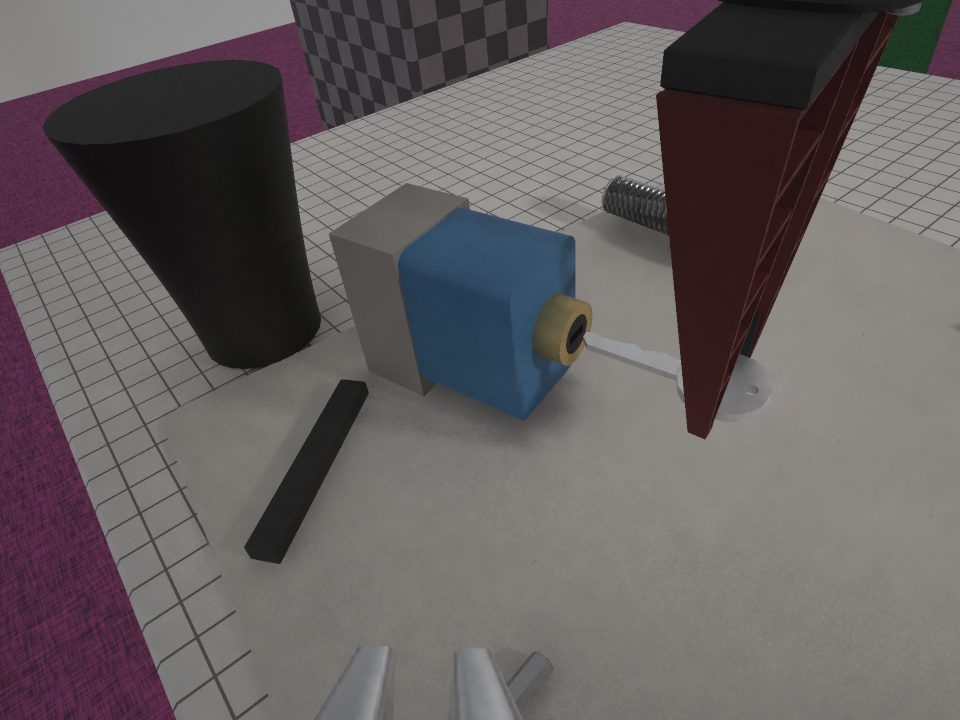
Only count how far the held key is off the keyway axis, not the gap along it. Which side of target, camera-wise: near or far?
Near.
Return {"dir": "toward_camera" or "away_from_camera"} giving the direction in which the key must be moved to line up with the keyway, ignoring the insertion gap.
{"dir": "away_from_camera"}
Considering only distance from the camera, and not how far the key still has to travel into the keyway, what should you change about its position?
Move it farther from the camera
